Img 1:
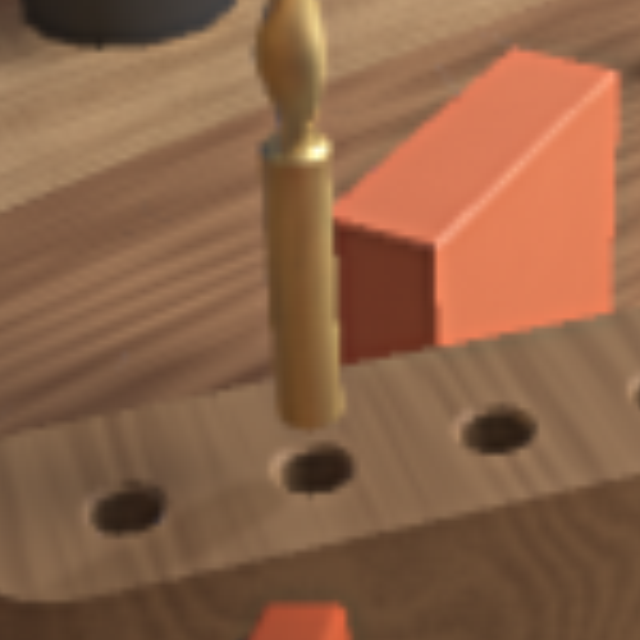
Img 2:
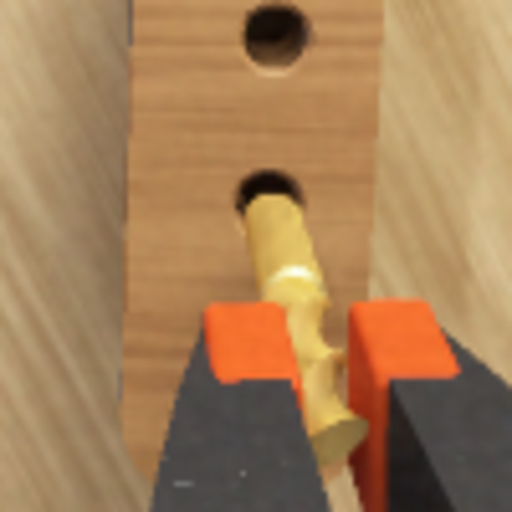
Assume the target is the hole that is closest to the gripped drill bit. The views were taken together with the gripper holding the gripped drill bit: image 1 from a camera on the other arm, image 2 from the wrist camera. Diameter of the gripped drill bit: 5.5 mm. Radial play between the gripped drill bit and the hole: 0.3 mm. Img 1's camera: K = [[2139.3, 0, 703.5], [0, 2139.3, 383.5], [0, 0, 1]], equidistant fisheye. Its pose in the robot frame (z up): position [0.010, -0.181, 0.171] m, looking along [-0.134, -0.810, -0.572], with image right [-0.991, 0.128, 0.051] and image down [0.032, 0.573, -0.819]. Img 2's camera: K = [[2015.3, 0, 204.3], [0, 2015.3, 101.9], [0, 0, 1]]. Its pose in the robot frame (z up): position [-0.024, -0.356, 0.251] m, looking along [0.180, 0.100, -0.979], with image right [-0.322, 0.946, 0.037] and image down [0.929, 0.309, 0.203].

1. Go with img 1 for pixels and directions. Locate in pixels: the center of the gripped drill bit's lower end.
[309, 415]

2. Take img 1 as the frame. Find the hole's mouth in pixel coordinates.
[312, 467]

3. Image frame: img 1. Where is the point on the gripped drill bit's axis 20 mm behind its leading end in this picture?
[297, 208]

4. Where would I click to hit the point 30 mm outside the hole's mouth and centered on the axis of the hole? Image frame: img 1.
[293, 159]

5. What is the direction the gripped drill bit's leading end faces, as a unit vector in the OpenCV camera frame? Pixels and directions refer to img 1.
[-0.05, 0.82, 0.57]

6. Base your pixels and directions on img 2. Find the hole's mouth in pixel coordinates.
[268, 205]

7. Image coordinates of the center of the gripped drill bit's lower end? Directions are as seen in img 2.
[272, 220]

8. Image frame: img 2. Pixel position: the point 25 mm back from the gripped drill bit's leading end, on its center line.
[293, 297]

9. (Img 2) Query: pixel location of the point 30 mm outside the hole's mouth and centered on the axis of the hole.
[292, 297]

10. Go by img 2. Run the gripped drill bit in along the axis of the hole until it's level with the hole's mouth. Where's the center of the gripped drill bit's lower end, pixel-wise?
[268, 205]

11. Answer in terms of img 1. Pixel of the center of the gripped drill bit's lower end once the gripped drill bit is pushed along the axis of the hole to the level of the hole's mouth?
[313, 467]

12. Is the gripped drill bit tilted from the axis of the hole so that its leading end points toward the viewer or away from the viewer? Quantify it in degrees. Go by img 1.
0°

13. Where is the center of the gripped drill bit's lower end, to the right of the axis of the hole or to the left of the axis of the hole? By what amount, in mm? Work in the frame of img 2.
0.0 mm
